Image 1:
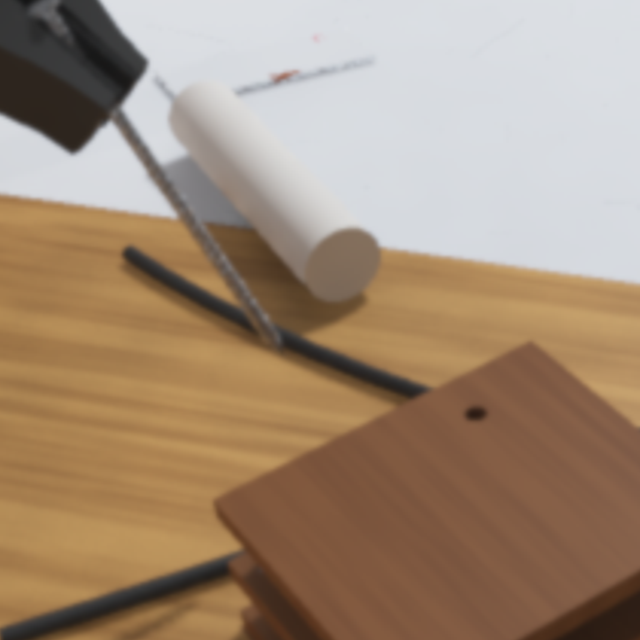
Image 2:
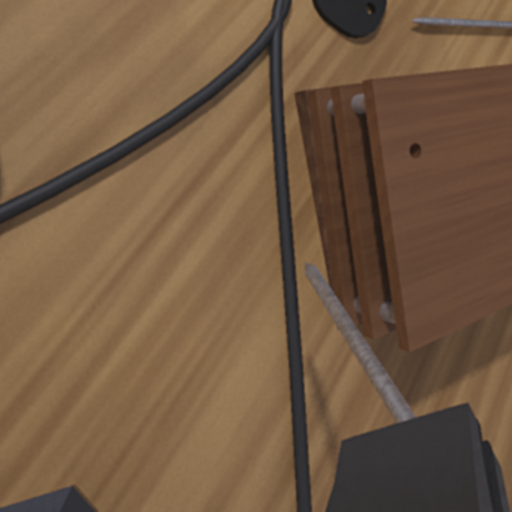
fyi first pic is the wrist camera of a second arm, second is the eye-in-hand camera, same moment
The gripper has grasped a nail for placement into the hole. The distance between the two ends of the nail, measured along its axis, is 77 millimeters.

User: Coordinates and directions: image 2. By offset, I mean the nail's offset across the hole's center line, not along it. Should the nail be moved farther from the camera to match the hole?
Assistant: Yes

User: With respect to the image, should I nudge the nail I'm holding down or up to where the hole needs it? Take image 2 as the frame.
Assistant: up

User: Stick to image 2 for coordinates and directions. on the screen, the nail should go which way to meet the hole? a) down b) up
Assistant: b

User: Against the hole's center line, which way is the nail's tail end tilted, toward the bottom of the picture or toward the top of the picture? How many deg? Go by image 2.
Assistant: down, 19 degrees

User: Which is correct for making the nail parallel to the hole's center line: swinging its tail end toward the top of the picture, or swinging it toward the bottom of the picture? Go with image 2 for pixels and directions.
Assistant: up

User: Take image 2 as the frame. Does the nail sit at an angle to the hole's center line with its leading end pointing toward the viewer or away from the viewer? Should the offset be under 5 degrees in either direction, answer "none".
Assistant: away

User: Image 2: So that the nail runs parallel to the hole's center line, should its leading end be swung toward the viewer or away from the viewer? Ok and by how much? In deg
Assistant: toward, 11 degrees
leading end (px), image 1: (283, 354)
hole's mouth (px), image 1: (475, 413)
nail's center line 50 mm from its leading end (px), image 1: (131, 135)
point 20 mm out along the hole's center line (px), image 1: (464, 321)
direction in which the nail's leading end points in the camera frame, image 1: [0.45, 0.74, 0.51]
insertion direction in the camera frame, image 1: [0.09, 0.79, 0.61]
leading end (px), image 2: (305, 262)
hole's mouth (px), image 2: (415, 150)
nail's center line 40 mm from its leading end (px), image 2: (379, 378)
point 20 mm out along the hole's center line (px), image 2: (472, 148)
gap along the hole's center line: 1.2 mm
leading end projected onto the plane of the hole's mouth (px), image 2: (303, 262)
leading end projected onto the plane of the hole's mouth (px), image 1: (284, 359)

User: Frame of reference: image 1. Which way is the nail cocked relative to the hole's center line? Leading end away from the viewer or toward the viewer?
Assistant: toward
